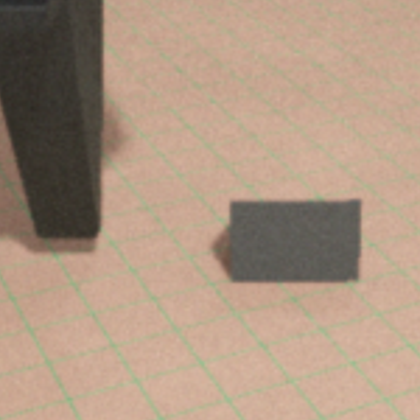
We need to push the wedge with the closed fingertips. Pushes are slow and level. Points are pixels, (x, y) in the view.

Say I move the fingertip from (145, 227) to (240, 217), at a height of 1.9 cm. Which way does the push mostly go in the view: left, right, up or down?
right

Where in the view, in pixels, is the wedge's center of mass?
(295, 231)

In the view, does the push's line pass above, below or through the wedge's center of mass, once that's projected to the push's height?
Below it

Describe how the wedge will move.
It slides, and turns counterclockwise by about 10° (seen from above).
